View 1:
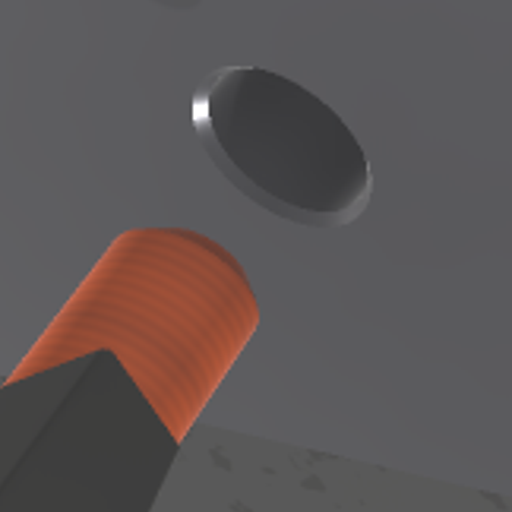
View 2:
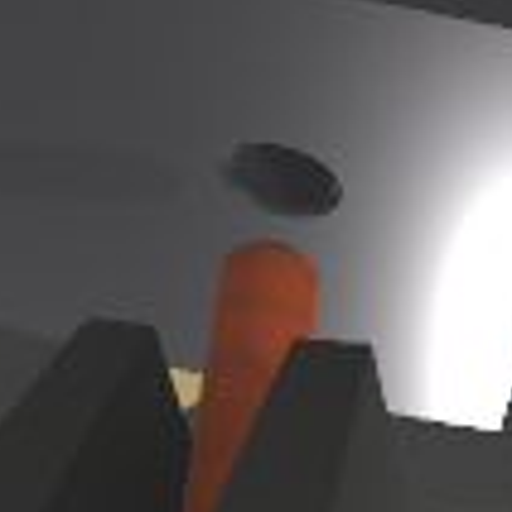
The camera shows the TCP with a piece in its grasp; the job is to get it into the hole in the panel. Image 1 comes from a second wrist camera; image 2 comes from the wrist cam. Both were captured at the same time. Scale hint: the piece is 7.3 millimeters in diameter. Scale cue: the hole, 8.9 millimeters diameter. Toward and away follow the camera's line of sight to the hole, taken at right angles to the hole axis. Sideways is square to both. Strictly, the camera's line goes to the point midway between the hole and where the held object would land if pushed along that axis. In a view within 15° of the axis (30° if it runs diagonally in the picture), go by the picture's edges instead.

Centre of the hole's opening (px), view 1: (280, 148)
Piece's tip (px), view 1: (198, 266)
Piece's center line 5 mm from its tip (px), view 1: (133, 356)
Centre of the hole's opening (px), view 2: (280, 181)
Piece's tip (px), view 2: (271, 260)
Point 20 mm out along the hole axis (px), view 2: (223, 418)
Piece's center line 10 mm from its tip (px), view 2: (255, 380)
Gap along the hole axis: 7.0 mm
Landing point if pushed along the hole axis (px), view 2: (290, 182)
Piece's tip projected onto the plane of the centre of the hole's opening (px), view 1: (289, 162)

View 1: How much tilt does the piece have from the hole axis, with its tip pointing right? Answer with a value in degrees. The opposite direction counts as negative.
-5

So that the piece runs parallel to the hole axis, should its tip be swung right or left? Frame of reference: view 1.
Right

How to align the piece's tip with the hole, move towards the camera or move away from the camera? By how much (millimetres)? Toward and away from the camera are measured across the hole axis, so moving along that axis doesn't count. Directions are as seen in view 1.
0.4 mm towards

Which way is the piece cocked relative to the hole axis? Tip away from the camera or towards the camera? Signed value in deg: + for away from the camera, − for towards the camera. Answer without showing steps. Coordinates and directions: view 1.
-2

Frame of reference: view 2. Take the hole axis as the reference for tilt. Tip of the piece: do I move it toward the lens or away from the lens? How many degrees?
Toward the lens, 3°

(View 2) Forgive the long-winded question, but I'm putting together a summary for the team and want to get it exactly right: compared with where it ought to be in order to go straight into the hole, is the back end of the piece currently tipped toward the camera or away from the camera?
Toward

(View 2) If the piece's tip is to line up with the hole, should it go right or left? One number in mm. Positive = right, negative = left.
-0.8
